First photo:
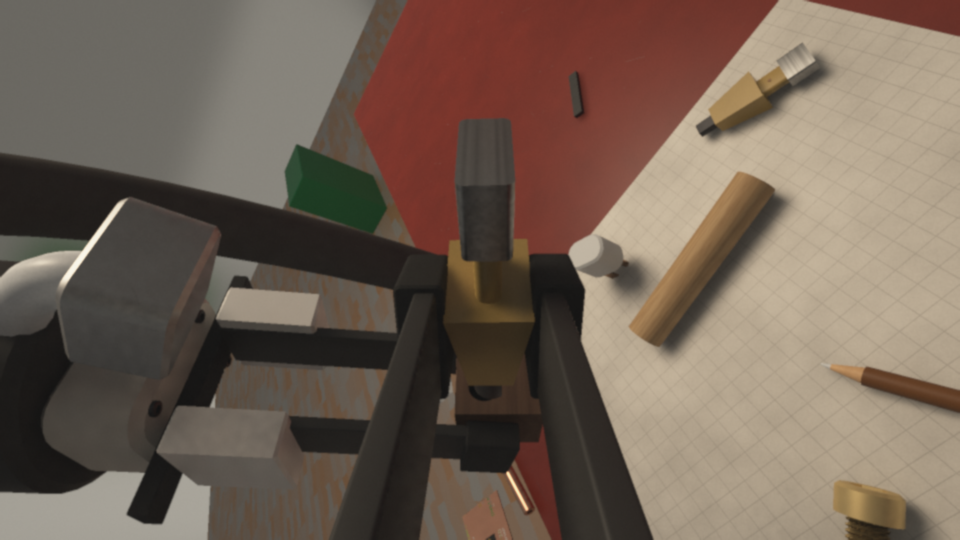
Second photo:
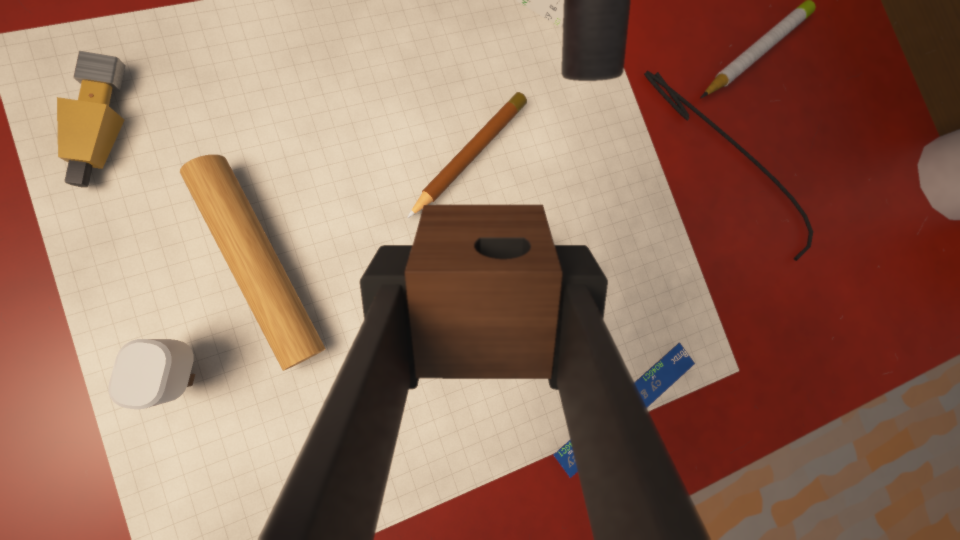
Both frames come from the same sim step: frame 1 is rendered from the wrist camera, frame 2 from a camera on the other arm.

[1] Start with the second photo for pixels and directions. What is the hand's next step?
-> Tilt the gripped fitting's tail end 3° to the right, pivoting on its tip. Move the gripped fitting 0.0132 m to the left and 0.0041 m toward the viewer. Then push it straight in.
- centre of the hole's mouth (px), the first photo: (484, 386)
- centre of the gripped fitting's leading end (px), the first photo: (491, 383)
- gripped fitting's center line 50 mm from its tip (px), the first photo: (487, 249)
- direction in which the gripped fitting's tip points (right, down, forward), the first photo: [0.04, 0.67, 0.74]
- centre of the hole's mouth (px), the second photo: (502, 245)
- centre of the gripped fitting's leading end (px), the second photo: (591, 75)
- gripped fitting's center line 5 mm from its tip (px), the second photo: (594, 40)
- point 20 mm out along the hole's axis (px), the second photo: (504, 138)
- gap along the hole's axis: 0.0291 m
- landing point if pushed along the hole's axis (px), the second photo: (572, 239)
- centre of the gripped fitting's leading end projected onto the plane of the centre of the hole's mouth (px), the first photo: (491, 425)

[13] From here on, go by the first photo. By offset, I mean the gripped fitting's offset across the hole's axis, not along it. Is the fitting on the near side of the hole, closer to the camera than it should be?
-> Yes

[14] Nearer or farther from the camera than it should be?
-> nearer
